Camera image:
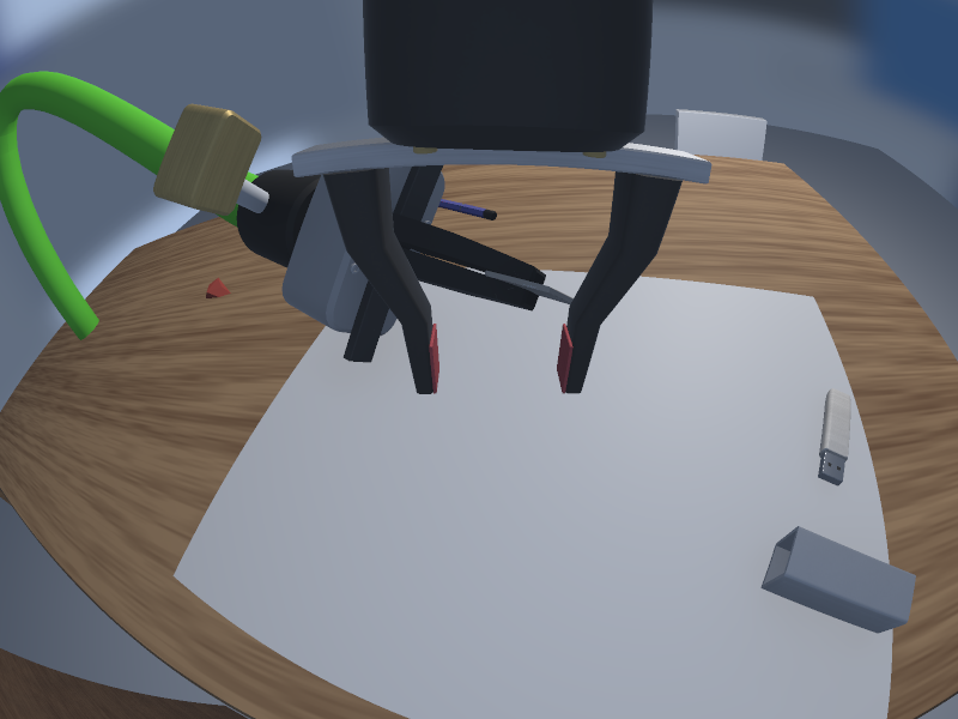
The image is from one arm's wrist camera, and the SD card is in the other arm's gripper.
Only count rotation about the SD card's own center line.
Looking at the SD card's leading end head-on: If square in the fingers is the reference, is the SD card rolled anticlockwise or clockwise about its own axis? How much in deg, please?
1° anticlockwise
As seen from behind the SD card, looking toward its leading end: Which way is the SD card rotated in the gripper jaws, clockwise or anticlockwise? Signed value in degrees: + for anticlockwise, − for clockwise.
-1
